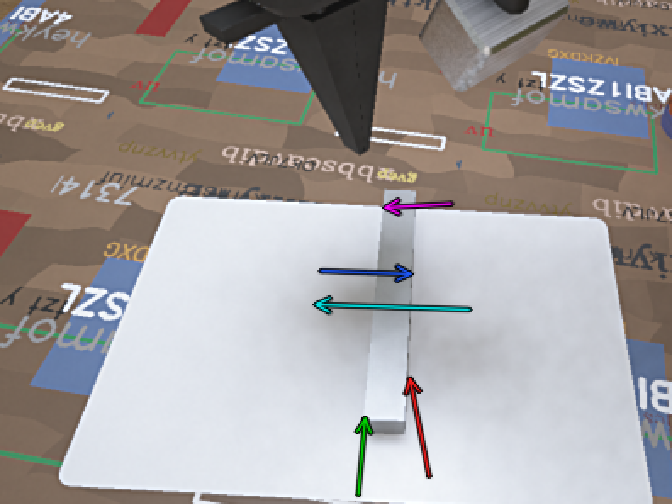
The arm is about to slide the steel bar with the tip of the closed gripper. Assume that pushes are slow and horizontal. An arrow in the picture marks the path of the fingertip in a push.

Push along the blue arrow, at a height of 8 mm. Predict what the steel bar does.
It slides, and turns clockwise by about 20° (seen from above).

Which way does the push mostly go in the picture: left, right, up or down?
right
